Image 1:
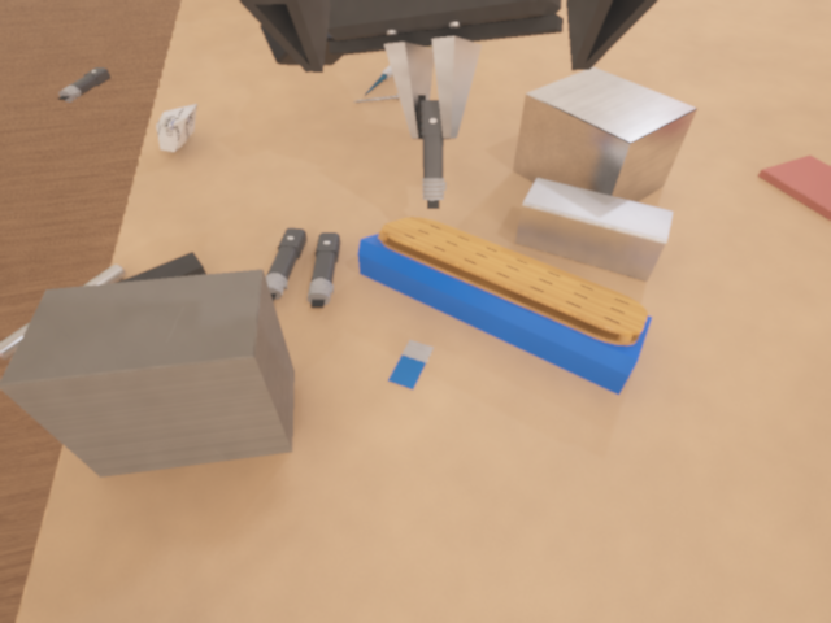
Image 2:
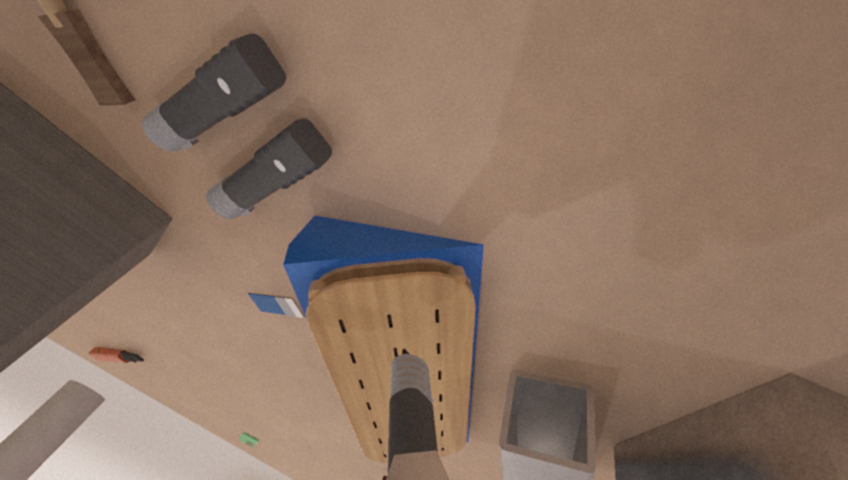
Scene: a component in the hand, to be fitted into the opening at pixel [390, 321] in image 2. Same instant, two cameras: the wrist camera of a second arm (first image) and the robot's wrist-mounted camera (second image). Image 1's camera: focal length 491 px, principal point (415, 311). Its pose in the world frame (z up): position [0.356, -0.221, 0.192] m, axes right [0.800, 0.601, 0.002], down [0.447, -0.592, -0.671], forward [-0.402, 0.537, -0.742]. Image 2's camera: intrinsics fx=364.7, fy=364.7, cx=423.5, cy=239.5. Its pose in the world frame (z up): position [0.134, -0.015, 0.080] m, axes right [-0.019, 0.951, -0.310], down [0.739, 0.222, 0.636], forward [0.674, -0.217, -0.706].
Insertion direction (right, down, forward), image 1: [-0.22, 0.86, 0.46]
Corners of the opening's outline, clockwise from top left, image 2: (386, 314), (390, 314), (393, 327), (389, 328)
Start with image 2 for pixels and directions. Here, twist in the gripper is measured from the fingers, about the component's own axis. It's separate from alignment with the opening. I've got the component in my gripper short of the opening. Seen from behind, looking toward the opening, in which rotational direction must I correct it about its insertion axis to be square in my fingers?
Clockwise
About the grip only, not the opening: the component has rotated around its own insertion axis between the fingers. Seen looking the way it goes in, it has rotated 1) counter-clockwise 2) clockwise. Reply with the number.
1
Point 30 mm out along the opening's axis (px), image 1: (436, 178)
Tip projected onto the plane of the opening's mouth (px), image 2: (407, 319)
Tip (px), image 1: (433, 208)
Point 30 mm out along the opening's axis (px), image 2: (392, 419)
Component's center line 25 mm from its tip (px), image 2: (412, 435)
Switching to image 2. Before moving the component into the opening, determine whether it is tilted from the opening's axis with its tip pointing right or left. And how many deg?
Right, 2°
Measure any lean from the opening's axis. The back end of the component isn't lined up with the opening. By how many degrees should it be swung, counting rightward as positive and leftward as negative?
+2°
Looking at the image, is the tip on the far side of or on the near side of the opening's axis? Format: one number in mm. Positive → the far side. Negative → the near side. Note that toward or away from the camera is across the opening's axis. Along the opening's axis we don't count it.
-0.2
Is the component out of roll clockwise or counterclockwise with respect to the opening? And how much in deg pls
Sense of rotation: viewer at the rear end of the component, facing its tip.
Counterclockwise, 29°
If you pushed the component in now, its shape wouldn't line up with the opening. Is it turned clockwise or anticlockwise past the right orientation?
It's turned anticlockwise past it.
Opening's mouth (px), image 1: (423, 231)
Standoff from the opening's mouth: 12.7 mm
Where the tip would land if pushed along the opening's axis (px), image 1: (428, 230)
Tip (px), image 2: (409, 355)
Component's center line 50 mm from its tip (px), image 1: (433, 111)
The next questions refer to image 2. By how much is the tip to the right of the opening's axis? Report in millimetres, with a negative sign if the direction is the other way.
5.3
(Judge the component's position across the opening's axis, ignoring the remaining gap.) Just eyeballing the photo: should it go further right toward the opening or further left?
It should go further left.
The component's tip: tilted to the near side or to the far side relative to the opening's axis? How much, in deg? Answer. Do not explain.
Far side, 15°
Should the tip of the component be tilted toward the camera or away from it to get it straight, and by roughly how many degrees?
Toward the camera, 15°
